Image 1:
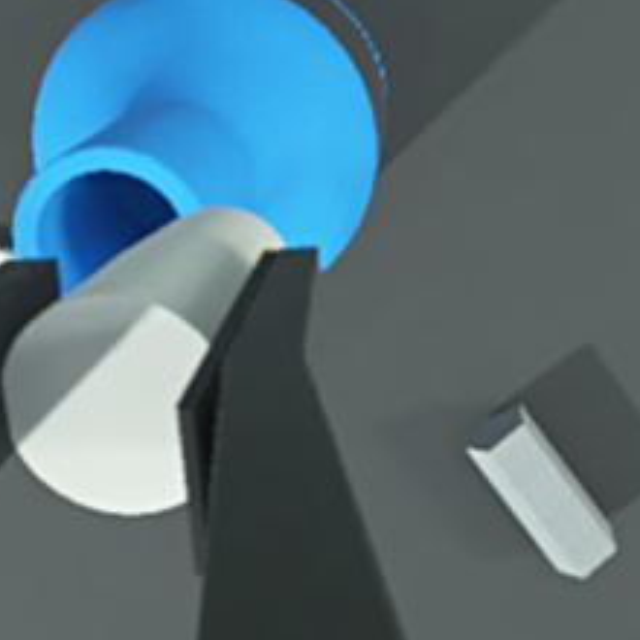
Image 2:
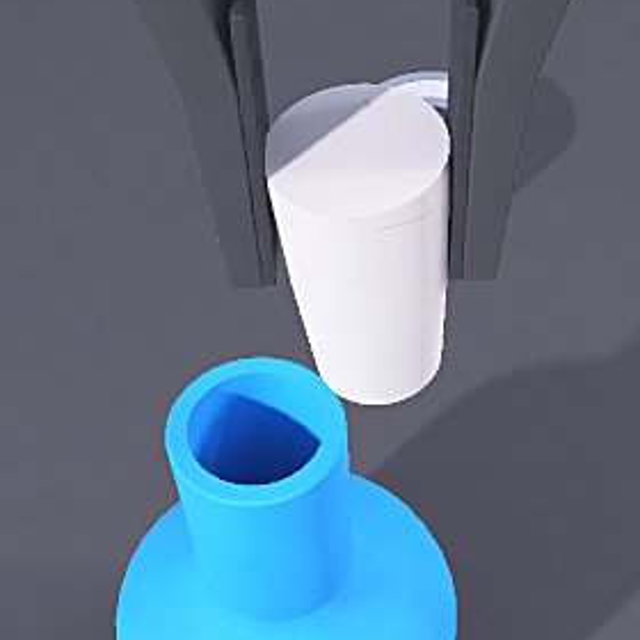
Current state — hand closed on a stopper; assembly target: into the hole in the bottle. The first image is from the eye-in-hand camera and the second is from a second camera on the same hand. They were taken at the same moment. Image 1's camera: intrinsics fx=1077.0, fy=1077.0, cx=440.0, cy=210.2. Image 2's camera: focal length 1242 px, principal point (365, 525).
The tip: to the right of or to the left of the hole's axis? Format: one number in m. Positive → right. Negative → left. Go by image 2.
0.018
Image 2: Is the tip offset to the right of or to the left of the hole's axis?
Right
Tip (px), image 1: (223, 274)
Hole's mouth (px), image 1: (111, 242)
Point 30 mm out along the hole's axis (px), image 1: (27, 326)
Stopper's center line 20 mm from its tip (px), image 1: (172, 338)
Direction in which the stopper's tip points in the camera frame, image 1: [0.06, -0.26, 0.96]
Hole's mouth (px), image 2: (255, 427)
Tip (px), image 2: (378, 353)
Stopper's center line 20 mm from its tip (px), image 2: (366, 248)
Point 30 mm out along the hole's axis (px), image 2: (232, 286)
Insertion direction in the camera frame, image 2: [0.02, 0.51, 0.86]
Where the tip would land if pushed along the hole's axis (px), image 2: (380, 422)
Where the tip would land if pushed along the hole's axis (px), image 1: (246, 236)
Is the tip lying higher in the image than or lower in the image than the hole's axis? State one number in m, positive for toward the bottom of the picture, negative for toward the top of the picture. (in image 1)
-0.001
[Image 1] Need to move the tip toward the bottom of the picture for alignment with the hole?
Yes
